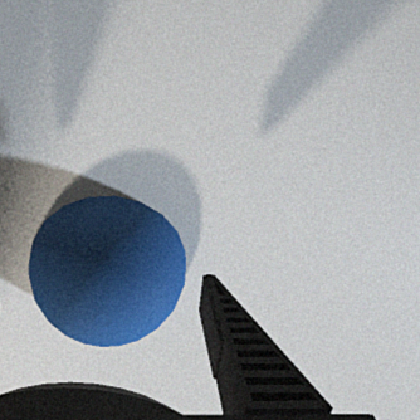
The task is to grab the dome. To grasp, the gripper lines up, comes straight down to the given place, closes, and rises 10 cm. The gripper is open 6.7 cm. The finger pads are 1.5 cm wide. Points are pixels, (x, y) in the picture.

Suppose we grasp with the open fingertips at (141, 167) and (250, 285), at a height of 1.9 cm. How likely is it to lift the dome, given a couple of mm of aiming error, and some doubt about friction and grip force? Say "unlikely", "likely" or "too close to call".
unlikely
